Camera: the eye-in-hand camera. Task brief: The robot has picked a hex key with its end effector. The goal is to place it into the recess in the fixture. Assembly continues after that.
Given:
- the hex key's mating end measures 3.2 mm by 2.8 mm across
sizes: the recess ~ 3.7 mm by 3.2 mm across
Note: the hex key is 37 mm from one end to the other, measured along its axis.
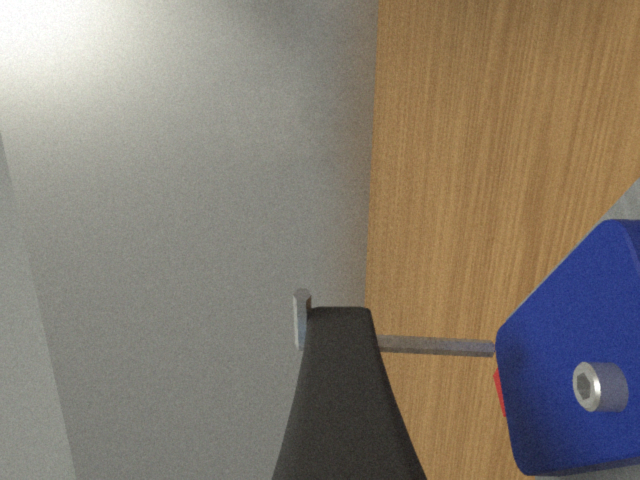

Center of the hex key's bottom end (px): (492, 348)
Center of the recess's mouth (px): (583, 386)
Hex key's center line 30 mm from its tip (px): (330, 340)
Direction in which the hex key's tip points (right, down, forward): [1.00, 0.04, -0.04]
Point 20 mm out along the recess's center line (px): (432, 383)
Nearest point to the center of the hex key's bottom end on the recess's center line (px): (556, 385)
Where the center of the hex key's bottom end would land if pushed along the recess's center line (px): (511, 349)
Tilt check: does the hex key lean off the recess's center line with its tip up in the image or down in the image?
Down
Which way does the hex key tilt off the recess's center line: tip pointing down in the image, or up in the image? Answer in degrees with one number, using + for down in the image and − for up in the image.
2
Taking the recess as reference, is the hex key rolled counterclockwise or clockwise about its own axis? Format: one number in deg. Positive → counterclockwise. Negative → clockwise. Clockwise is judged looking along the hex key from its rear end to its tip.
20
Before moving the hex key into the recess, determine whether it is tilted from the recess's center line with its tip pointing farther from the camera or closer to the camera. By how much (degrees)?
Closer, 1 degree
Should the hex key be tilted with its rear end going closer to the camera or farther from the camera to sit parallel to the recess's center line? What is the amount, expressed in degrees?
Closer, 1 degree
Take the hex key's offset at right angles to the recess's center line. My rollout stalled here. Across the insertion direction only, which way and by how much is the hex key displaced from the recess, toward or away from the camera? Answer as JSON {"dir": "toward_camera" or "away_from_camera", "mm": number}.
{"dir": "away_from_camera", "mm": 24}
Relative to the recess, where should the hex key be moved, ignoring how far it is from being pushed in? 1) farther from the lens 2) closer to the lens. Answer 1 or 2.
2
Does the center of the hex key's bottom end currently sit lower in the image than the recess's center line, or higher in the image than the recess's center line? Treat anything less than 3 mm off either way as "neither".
Higher
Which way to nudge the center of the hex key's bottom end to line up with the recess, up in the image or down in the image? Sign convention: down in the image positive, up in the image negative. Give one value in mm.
5
